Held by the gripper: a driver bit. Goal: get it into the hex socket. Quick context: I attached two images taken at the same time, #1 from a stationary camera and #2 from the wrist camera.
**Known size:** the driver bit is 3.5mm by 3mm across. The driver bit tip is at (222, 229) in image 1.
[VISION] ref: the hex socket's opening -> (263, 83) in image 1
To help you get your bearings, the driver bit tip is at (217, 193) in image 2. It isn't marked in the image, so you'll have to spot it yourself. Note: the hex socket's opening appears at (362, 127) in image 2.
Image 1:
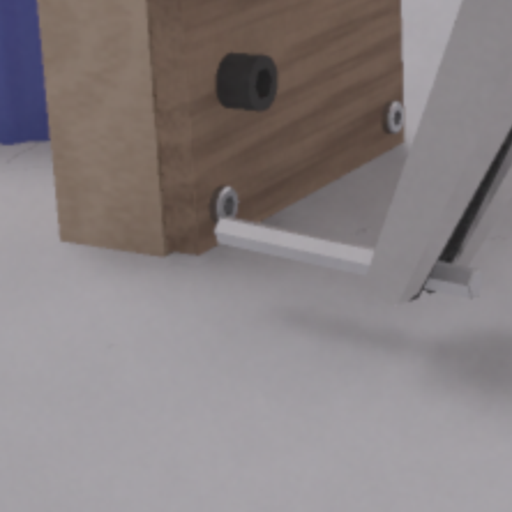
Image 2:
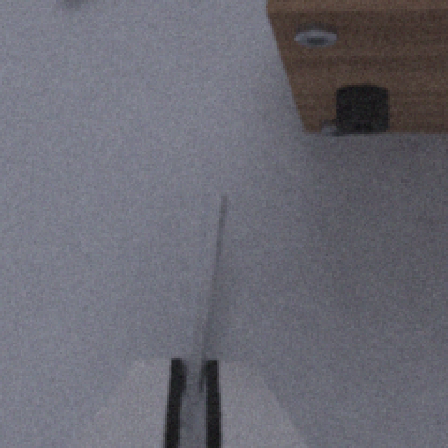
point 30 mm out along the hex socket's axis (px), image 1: (473, 101)
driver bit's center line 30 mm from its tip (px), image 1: (437, 275)
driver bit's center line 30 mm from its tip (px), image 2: (191, 394)
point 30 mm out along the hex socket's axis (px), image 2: (361, 346)
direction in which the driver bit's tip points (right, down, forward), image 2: [0.15, -0.95, 0.26]
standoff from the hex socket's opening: 0.7 cm
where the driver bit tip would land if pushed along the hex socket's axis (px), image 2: (218, 149)
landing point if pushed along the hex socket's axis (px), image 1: (175, 222)
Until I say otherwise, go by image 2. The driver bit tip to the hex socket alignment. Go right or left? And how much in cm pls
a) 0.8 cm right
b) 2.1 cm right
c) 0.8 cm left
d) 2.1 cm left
b
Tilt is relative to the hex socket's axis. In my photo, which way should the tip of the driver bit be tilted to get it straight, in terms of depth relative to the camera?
Away from the camera
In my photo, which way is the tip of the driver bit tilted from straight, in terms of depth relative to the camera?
Toward the camera
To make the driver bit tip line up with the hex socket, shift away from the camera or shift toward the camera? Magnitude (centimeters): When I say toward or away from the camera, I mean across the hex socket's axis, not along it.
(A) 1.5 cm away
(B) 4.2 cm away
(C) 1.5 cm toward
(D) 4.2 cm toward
C
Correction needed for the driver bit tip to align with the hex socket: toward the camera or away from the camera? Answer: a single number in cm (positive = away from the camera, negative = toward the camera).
-1.5
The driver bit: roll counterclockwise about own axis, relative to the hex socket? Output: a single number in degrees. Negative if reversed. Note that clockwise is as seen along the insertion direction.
-10
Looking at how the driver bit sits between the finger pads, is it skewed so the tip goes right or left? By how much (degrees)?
right, 6 deg
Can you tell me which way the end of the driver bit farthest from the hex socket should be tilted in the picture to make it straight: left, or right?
Right
